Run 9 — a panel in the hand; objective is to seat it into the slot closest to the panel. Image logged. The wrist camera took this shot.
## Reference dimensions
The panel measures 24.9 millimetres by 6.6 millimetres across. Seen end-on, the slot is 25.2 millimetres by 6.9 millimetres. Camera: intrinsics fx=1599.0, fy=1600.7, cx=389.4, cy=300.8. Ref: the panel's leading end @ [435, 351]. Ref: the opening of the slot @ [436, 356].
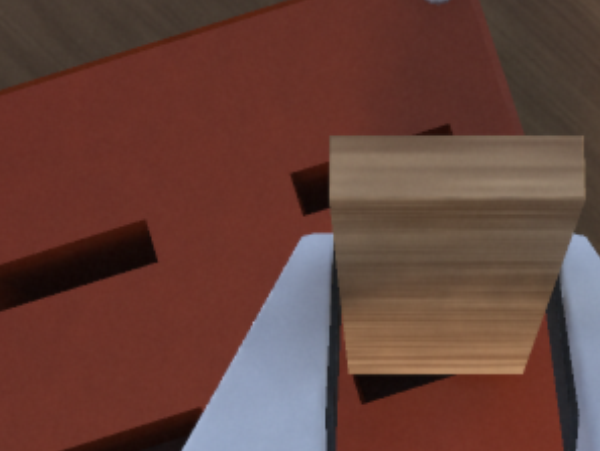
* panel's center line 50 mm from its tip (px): [447, 248]
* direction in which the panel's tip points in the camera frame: [0.00, 0.27, 0.96]
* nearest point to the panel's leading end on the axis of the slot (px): [435, 351]

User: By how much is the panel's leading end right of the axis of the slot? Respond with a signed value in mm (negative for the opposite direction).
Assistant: 0

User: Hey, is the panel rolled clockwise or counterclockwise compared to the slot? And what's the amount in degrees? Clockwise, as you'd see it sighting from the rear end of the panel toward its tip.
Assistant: clockwise, 17°

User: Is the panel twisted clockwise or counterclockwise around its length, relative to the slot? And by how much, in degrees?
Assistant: clockwise, 17°

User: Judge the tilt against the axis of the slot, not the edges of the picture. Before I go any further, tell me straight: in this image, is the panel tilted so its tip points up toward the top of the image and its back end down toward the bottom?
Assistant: No
